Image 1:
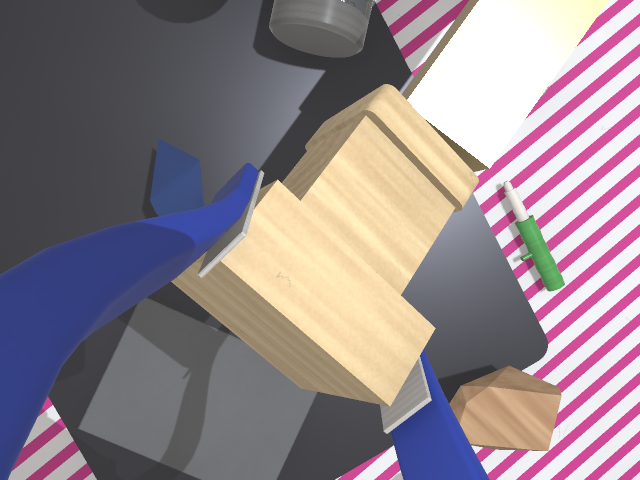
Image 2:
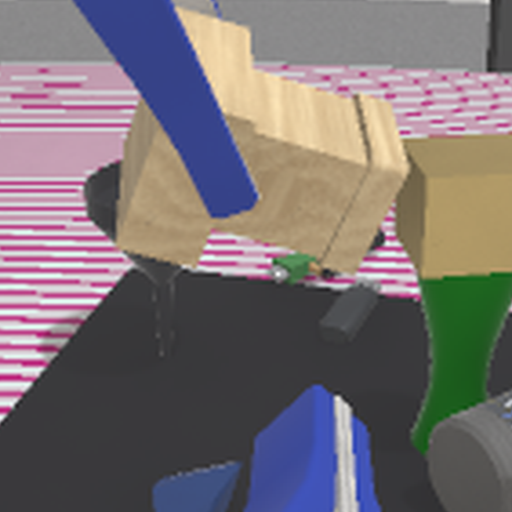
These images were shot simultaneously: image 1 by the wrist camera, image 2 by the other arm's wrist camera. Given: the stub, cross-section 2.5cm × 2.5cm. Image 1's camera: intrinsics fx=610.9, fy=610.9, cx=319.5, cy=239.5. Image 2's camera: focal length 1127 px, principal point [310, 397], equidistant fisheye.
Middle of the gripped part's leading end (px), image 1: [396, 150]
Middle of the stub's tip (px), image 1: [431, 143]
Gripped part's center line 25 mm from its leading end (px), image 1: [343, 225]
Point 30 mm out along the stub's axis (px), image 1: [362, 240]
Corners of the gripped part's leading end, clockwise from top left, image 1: [320, 123], [389, 80], [483, 181], [402, 205]
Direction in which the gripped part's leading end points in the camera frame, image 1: [0.54, -0.75, 0.39]
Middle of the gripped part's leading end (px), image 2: [372, 187]
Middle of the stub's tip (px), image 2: [409, 206]
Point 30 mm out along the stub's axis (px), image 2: [282, 215]
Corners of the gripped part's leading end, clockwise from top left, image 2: [390, 99], [410, 170], [352, 279], [338, 202]
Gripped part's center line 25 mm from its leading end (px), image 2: [273, 158]
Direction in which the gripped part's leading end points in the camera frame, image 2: [0.92, 0.21, 0.32]
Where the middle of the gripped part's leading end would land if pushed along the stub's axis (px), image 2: [402, 185]
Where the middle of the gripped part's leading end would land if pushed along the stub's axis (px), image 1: [414, 126]
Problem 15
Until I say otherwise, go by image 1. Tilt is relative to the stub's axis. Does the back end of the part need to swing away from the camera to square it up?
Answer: Yes
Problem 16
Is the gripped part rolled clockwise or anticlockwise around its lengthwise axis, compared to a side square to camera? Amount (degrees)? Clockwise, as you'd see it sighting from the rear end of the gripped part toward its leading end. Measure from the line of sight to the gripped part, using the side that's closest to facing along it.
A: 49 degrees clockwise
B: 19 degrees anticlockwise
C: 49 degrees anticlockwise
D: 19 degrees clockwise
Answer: D
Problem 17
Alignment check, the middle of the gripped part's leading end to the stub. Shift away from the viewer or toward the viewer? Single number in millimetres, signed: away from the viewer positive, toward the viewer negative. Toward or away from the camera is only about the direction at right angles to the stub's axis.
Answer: +4
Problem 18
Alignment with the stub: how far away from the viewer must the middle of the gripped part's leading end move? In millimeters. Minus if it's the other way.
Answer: +4
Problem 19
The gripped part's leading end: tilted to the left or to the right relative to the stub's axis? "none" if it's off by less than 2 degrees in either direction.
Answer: none
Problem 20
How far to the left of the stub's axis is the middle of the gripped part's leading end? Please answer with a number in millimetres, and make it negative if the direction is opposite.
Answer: +6
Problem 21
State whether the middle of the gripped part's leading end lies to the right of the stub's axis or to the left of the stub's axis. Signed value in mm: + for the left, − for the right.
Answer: +6
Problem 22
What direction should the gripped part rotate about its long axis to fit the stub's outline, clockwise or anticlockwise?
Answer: Anticlockwise
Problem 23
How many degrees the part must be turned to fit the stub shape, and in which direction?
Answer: 12° counterclockwise
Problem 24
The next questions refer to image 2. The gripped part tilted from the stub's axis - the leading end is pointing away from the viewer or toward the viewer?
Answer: Away
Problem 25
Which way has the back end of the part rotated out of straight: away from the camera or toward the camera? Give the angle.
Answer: Toward the camera, 7°
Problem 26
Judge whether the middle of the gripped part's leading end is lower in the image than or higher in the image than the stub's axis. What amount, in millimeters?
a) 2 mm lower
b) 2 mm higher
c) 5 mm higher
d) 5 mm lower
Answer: c
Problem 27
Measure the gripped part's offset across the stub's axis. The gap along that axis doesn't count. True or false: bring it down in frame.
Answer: True
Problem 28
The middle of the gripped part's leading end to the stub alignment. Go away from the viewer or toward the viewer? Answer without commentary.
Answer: Toward
